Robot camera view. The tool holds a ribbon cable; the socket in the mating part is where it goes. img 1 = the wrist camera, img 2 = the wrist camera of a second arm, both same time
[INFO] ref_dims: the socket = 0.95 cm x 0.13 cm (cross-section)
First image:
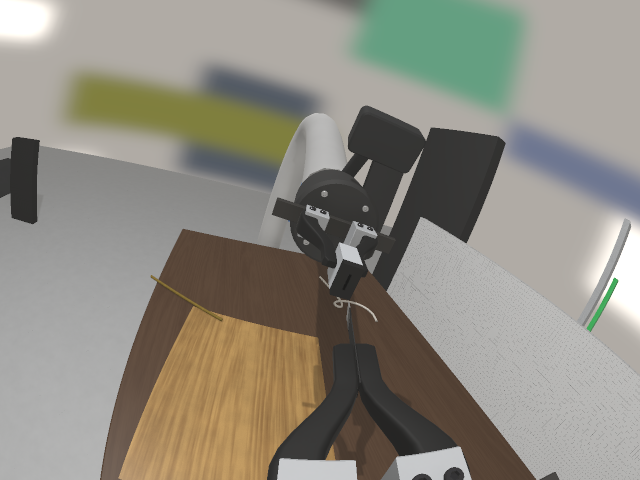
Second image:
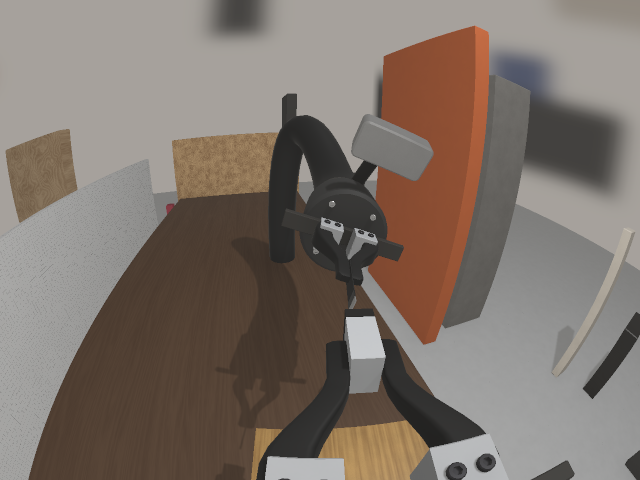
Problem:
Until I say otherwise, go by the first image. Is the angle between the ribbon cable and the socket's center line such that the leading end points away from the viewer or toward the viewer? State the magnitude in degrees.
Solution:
Away, 1°
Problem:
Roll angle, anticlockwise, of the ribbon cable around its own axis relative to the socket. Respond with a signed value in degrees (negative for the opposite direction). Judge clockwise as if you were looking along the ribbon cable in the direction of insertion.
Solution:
17
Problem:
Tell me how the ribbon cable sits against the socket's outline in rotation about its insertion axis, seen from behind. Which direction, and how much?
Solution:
Counterclockwise, 17 degrees
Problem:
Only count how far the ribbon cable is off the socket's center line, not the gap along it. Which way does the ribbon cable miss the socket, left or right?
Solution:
left
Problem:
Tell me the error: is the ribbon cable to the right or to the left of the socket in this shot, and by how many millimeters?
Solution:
To the left, 2.1 millimeters
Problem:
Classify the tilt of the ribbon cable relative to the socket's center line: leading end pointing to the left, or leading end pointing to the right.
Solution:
Right
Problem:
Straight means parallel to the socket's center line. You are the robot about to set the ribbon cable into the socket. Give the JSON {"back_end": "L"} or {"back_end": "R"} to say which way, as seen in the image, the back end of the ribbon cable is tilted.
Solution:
{"back_end": "L"}
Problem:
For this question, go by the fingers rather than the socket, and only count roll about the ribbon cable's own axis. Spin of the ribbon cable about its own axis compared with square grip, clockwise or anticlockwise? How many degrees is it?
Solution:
0°
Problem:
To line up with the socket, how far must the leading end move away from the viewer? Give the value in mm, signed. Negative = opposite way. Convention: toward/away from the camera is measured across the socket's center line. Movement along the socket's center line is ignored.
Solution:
-2.9
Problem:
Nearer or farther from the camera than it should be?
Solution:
farther
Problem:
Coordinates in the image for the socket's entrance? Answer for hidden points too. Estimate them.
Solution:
(346, 282)
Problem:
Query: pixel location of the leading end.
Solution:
(347, 309)
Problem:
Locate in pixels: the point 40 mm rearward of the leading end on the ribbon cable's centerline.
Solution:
(356, 377)
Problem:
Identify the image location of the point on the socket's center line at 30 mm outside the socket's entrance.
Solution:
(354, 319)
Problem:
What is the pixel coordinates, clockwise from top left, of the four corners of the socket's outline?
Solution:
(349, 274), (351, 275), (344, 290), (342, 289)
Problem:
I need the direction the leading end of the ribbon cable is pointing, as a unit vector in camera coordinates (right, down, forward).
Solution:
[0.01, -0.37, 0.93]
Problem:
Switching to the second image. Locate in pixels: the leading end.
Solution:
(352, 308)
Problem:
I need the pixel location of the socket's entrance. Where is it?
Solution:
(357, 327)
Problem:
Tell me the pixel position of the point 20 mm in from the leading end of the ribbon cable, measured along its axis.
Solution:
(350, 286)
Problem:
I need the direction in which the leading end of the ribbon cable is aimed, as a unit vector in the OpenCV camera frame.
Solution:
[-0.03, 0.37, -0.93]
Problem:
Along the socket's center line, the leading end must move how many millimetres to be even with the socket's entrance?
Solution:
18.7 mm
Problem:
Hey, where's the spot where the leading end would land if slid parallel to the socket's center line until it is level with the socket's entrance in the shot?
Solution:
(356, 333)
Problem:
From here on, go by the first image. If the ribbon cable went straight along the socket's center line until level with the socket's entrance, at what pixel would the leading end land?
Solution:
(343, 288)
